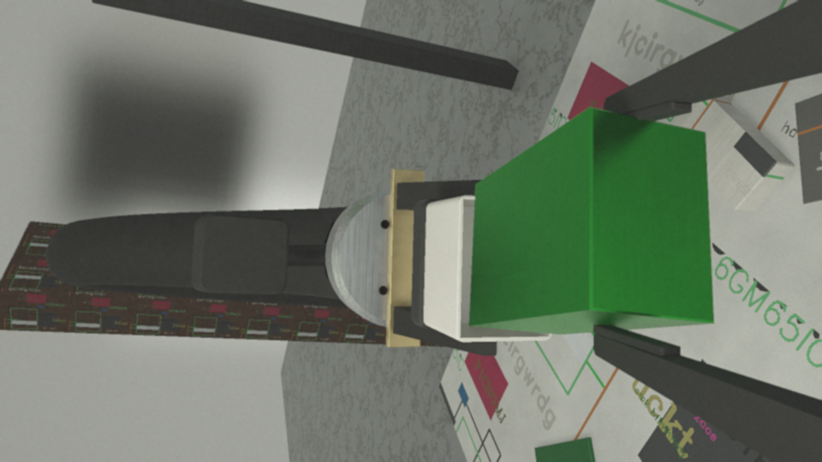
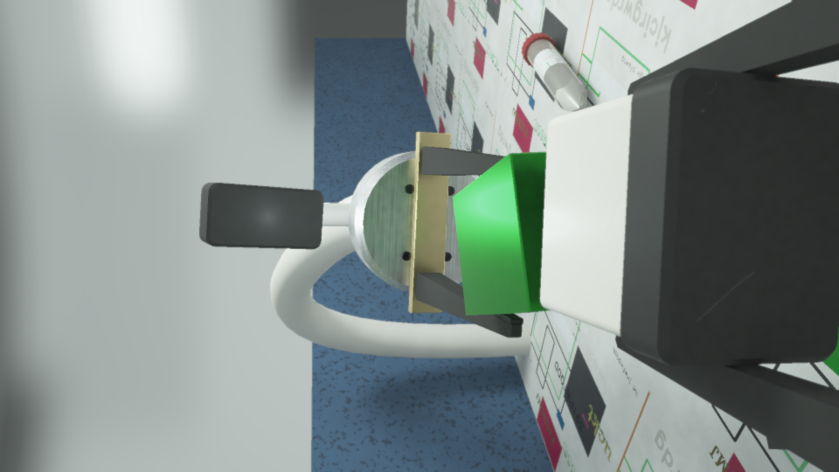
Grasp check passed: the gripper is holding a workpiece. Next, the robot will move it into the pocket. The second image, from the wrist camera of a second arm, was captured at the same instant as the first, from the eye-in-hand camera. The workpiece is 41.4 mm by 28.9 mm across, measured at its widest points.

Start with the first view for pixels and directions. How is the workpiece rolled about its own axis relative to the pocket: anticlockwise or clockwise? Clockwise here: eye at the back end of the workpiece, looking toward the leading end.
clockwise
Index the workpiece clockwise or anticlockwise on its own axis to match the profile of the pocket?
anticlockwise
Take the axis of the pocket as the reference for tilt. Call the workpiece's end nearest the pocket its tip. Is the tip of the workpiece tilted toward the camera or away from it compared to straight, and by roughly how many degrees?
Toward the camera, 1.6°
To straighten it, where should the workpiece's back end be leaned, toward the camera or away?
It should be leaned toward the camera.
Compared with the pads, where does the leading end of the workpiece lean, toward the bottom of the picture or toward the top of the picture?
down
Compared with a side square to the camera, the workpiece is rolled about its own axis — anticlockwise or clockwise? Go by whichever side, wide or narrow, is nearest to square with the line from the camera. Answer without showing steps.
clockwise
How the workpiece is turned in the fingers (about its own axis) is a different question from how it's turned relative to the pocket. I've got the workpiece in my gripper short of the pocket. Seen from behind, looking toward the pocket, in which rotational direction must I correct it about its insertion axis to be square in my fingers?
Counter-clockwise
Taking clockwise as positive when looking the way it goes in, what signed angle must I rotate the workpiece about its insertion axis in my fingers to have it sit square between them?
-5.9°
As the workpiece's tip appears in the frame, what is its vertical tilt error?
Tip tilted down
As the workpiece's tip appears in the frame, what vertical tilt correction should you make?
Tip tilted up
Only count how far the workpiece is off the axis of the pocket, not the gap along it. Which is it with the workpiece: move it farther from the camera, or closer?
Move it farther from the camera, 2.7 mm.
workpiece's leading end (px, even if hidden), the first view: [517, 259]
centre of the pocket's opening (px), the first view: [507, 269]
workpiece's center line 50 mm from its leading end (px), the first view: [623, 224]
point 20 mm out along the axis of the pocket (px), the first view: [536, 272]
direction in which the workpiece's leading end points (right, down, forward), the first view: [-0.30, 0.20, 0.93]
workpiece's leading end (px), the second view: [571, 227]
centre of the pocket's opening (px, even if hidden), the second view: [605, 215]
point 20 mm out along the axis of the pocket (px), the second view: [567, 214]
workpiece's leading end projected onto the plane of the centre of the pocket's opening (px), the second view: [595, 229]
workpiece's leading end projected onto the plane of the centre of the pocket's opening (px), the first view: [500, 258]
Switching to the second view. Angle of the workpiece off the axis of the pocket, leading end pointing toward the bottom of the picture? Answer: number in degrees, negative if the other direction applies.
-10.5
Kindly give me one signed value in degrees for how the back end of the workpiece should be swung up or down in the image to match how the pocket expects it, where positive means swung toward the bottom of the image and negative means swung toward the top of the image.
-10.5°
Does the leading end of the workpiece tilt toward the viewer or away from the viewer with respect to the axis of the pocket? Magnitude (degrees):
toward, 2.6 deg
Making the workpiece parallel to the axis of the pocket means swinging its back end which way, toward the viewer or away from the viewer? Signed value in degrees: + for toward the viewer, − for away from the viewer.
2.6
